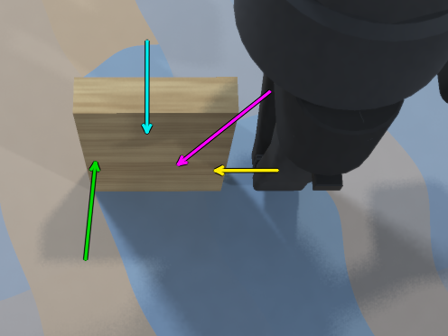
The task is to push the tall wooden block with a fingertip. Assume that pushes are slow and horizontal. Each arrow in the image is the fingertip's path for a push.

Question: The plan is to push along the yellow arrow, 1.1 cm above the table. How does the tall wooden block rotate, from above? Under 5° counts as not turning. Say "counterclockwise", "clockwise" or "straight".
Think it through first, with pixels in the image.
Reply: The push goes from [277, 170] to [215, 170].
In the image, it goes mostly left.
The center of mass is at [156, 141]. Projected to the push's height, it's at [156, 169].
The push's line passes through the center of mass.
Pushing left, through the center of mass, slides it with almost no turn.
Answer: straight
